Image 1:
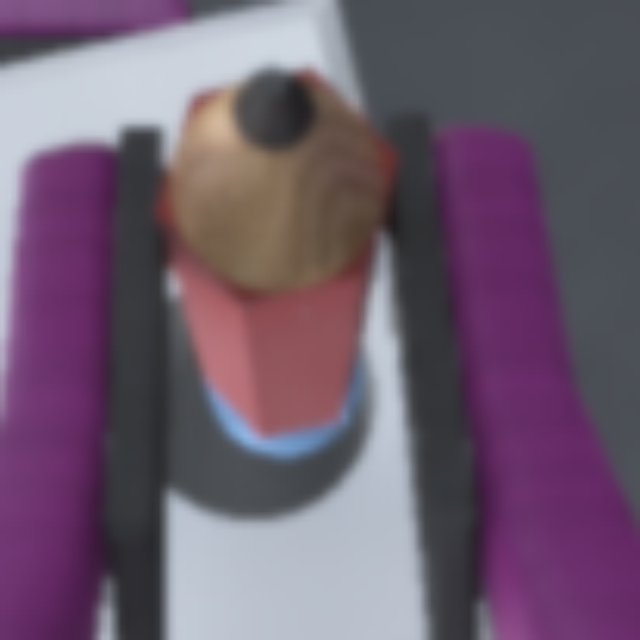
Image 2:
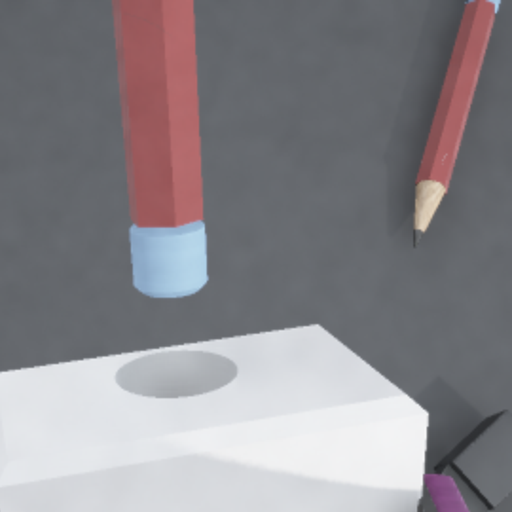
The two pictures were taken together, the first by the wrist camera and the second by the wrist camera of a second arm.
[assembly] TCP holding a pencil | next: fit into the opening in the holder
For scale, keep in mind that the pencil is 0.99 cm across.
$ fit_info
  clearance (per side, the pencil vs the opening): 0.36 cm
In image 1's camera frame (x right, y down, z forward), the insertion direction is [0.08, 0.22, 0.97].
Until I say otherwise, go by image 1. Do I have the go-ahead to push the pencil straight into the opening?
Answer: Yes. It's lined up and straight, so push it straight in.
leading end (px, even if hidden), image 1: (285, 378)
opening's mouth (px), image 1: (251, 394)
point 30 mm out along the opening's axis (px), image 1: (242, 343)
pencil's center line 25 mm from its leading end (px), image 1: (283, 331)
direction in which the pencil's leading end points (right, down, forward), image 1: [0.08, 0.22, 0.97]
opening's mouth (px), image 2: (176, 372)
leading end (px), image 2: (171, 288)
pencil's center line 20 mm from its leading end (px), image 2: (160, 132)
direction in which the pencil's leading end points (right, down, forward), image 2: [0.07, 0.88, 0.46]
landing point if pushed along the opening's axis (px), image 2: (176, 366)
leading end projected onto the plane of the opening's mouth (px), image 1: (285, 395)
